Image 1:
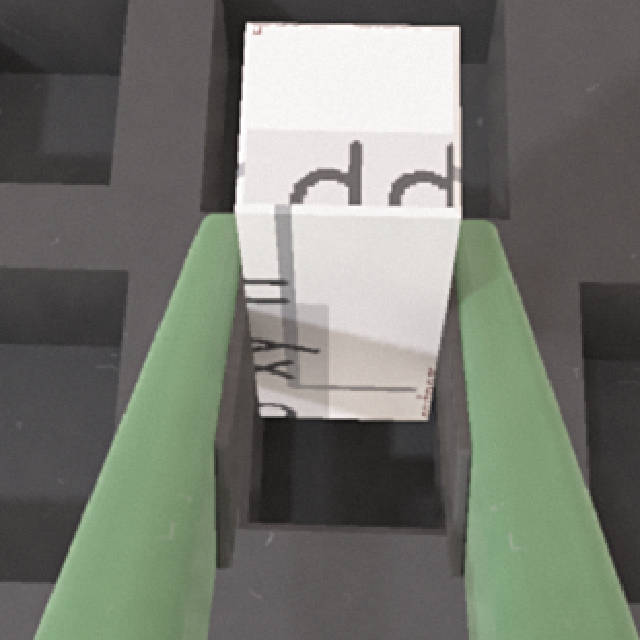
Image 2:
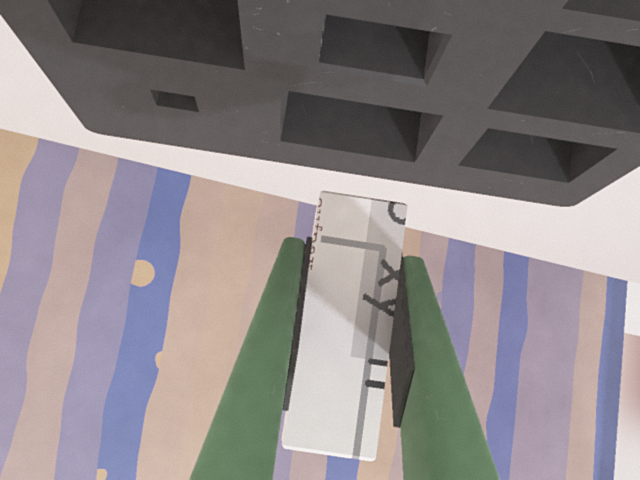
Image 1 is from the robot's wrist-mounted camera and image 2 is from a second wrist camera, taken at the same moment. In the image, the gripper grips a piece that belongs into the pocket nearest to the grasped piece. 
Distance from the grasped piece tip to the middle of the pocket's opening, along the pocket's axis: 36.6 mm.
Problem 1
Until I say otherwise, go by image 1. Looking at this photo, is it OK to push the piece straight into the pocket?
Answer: Yes. It's lined up and straight, so slide it straight in.
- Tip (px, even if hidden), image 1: (345, 342)
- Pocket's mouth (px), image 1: (349, 427)
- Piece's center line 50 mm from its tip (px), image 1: (350, 122)
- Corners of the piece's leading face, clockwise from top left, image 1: (273, 271), (421, 274), (421, 416), (266, 412)
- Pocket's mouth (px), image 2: (377, 52)
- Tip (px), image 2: (359, 206)
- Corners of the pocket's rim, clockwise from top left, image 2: (324, 16), (445, 36), (422, 83), (318, 66)
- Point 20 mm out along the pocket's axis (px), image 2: (365, 136)
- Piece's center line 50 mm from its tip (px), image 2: (326, 444)
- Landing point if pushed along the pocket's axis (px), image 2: (381, 49)
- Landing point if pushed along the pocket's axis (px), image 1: (343, 443)
